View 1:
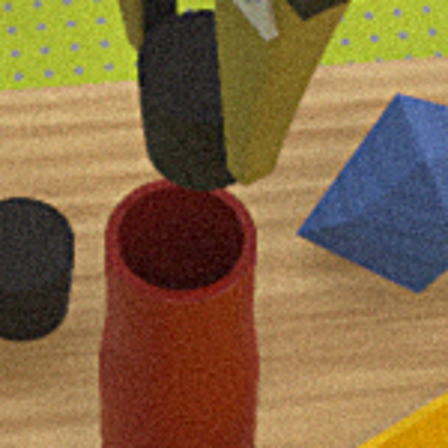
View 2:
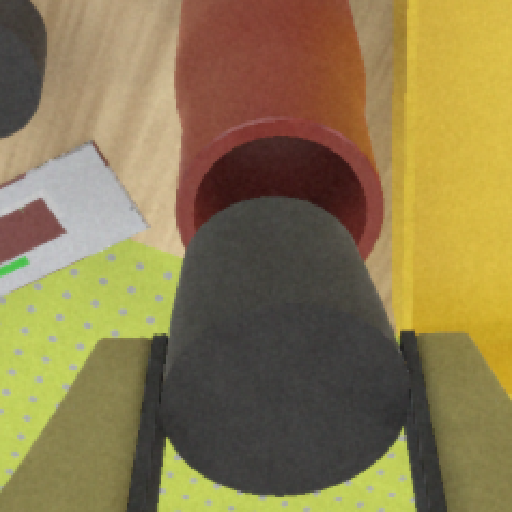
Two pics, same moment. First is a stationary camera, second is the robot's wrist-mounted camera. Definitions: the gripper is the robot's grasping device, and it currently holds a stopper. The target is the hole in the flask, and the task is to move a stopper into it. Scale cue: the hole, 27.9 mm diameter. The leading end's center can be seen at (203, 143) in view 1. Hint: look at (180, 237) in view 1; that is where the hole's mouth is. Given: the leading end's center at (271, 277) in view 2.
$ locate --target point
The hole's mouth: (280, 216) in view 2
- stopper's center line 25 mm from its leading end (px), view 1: (207, 73)
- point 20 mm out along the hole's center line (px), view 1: (181, 184)
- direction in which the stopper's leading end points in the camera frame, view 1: [-0.08, 0.53, 0.84]
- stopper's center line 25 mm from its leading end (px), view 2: (285, 394)
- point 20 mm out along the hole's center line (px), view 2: (285, 286)
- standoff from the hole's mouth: 27.6 mm
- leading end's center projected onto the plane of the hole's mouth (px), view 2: (265, 179)
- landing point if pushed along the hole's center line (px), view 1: (201, 217)
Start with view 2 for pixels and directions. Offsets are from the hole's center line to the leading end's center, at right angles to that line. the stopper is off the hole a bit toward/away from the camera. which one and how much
toward, 6.7 mm
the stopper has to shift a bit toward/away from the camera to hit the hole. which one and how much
away, 6.7 mm
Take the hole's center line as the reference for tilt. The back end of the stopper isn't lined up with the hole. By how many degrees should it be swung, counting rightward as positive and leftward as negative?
-2°
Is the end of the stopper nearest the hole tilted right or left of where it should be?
left
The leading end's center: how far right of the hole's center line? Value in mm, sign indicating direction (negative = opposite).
-1.9
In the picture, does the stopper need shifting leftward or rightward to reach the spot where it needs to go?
It needs shifting rightward.
